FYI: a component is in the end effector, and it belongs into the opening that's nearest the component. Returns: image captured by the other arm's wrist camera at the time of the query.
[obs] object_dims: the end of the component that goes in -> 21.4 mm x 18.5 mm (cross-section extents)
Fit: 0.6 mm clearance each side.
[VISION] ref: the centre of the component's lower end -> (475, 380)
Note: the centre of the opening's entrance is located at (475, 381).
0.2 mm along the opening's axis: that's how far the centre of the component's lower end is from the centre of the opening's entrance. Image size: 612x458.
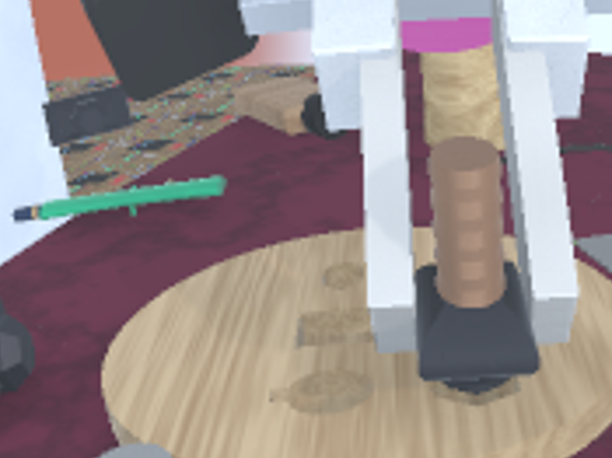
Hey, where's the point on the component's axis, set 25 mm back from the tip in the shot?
(470, 281)
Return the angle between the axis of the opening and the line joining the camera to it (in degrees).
60 degrees
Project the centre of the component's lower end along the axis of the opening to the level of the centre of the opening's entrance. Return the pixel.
(475, 380)
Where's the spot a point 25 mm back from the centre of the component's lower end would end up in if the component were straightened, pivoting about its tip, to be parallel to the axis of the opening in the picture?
(470, 281)
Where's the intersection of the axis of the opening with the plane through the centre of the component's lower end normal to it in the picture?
(475, 380)
